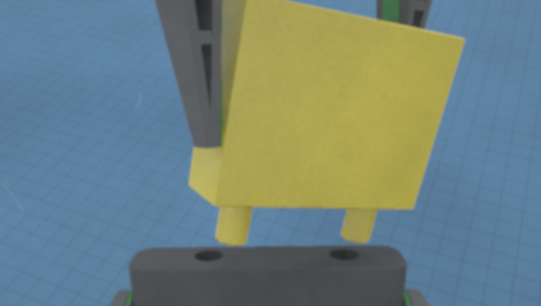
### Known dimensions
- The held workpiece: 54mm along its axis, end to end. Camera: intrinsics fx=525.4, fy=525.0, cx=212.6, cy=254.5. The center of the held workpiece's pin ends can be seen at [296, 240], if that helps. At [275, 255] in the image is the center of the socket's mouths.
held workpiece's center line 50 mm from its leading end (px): [342, 35]
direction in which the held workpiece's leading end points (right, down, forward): [-0.15, 0.92, 0.37]
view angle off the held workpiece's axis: 71.4°
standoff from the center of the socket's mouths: 7.8 mm
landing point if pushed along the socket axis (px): [295, 267]

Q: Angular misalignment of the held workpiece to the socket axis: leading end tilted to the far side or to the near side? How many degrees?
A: 0.0°

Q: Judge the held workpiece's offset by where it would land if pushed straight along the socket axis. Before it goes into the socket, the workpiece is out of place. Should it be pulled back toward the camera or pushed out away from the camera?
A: Pushed out

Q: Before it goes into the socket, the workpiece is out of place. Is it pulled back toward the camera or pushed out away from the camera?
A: Pulled back

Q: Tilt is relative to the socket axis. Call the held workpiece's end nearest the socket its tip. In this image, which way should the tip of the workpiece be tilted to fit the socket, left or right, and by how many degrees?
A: Right, 11.1 degrees

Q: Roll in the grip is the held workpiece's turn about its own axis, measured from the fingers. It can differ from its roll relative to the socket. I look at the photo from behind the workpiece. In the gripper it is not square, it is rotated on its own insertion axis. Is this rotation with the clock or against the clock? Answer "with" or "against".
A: with

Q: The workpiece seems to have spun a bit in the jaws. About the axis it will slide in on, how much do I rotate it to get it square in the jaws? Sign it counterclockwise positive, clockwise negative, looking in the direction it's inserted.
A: 13.4°

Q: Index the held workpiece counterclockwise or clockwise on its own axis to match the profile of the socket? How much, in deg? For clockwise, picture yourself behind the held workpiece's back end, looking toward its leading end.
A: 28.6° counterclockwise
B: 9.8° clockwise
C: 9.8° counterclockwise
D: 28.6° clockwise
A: D

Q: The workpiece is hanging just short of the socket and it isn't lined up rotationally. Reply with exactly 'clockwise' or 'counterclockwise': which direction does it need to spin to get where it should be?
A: clockwise
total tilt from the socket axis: 11.1°
